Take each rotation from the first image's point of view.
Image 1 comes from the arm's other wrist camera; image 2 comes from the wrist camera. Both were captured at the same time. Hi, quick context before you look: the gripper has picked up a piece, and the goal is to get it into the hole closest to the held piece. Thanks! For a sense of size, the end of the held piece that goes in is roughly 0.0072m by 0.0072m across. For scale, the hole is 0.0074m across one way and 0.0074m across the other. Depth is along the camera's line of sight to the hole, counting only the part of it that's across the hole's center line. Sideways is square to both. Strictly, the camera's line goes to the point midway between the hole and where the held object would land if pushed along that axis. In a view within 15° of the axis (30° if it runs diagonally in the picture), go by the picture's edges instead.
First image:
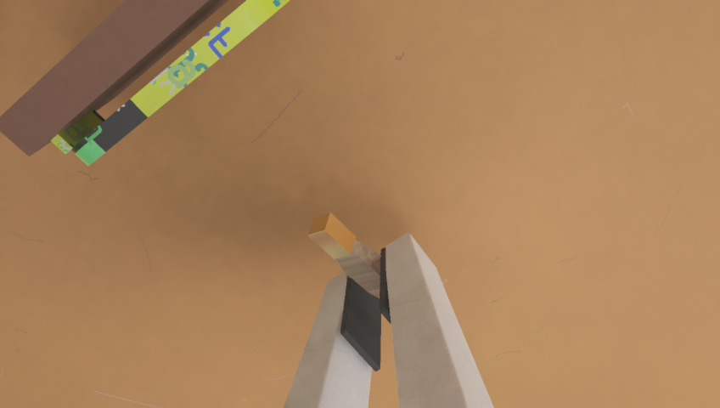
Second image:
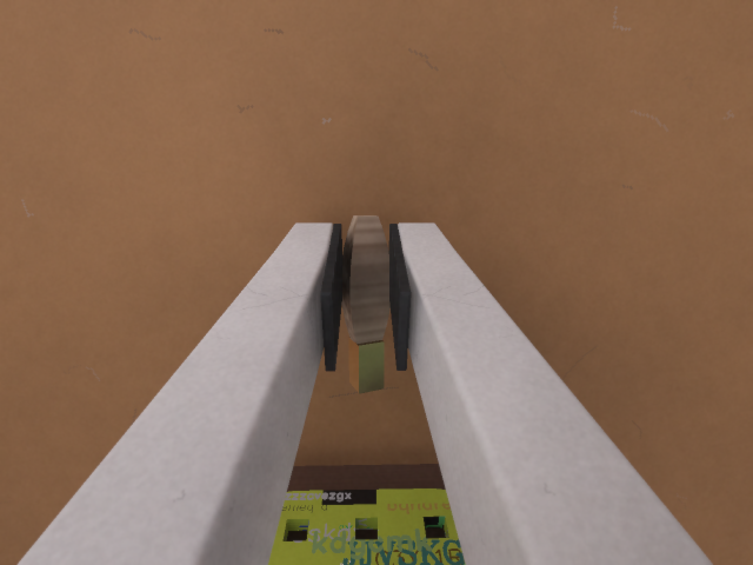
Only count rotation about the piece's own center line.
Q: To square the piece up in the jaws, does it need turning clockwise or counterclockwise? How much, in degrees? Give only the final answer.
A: 23° counterclockwise
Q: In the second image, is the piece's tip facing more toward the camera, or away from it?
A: Away
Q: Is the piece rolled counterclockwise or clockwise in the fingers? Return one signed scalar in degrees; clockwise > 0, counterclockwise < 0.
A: +23
